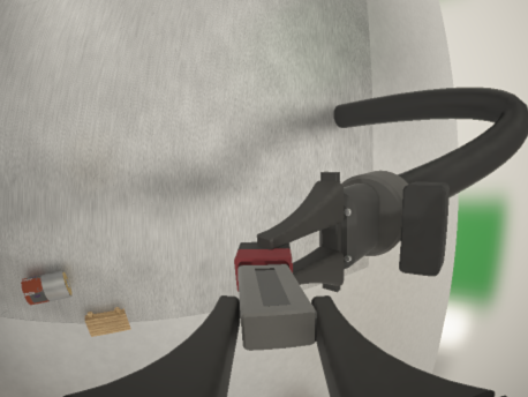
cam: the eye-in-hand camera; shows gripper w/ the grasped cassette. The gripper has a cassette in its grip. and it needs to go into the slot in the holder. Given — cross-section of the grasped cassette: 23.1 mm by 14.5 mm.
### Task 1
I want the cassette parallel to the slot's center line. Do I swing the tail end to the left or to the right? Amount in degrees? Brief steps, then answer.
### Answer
Leading end at [263, 279]
30 mm back along its center line: [272, 308]
If it were straight, that would be at [261, 314]
The difference has a component of 10.9 px to the right
At about 2.81 px/mm, that's 10.9 / 2.81 = 3.9 mm
Its tail end leans asin(3.9 / 30) = 7° that way, so its leading end points to the left
So: left, 7°
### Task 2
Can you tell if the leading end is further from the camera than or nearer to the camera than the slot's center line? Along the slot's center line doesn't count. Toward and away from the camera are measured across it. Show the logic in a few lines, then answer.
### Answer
Leading end at [263, 279], slot at [264, 275]
Gap along the axis ≈ 8.1 mm
Pushed straight in, it lands at [264, 271]
Its miss has a component of 3.7 px nearer to the camera
Scale that way ≈ 1.79 px/mm
Offset = 3.7 / 1.79 = 2.1 mm
So: nearer
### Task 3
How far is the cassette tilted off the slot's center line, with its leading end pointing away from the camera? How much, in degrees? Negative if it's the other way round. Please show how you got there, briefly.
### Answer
If it were straight, the cassette would be seen about 27° from end-on
It's seen about 22° from end-on
Its tail end leans 27 - 22 = 5° nearer to the camera, so its leading end points further from the camera
So: 5
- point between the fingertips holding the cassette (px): [275, 310]
